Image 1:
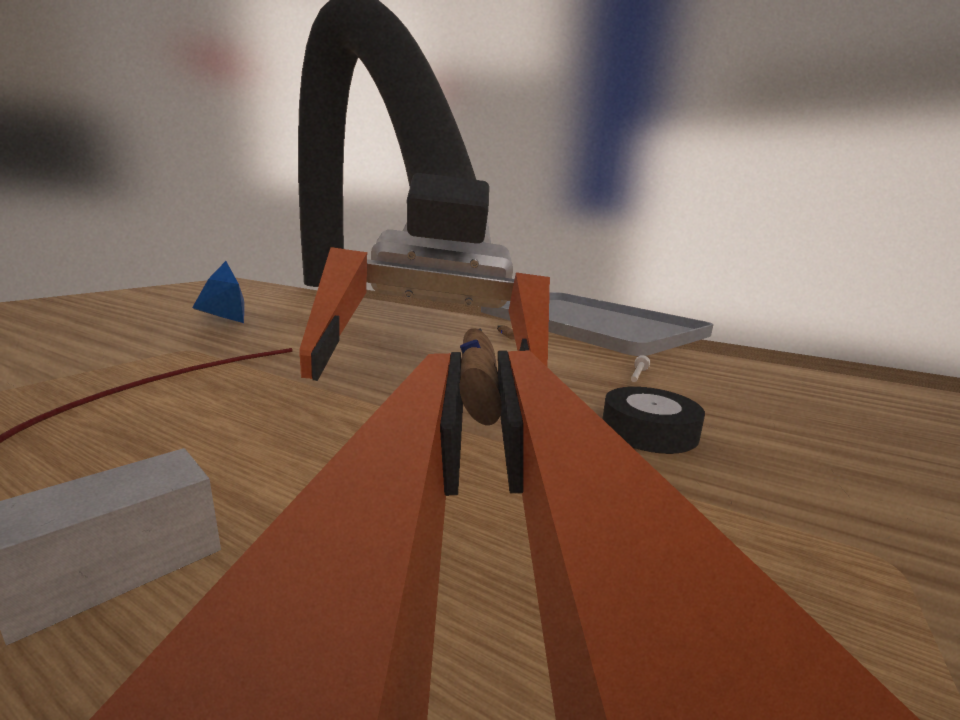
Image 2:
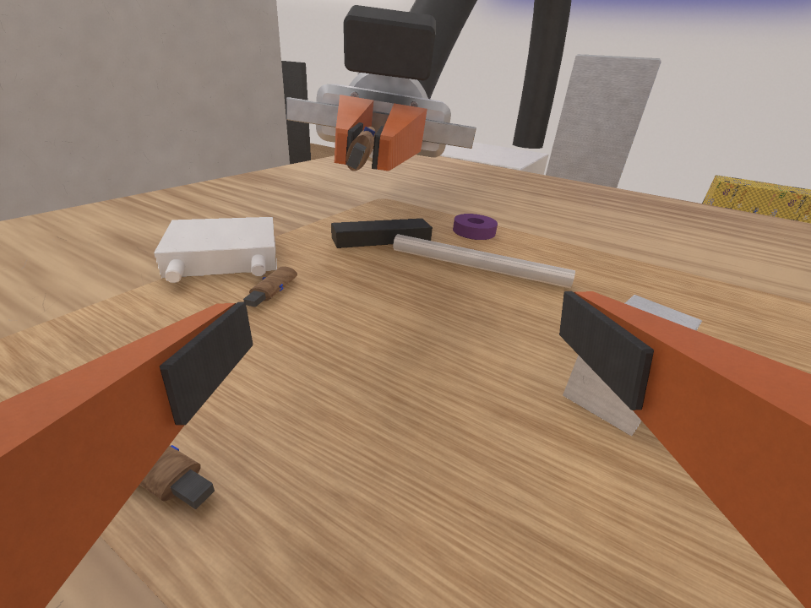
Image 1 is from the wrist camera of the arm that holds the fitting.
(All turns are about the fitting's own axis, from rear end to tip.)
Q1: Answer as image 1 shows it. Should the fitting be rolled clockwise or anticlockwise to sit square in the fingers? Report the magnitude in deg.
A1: Clockwise, 18°
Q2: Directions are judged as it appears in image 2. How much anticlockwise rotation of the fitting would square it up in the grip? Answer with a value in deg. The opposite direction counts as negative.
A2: 18
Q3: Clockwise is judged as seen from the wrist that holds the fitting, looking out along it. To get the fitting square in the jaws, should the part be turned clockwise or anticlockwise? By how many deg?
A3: Clockwise, 18°
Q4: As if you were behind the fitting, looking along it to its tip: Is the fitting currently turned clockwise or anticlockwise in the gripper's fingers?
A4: Anticlockwise
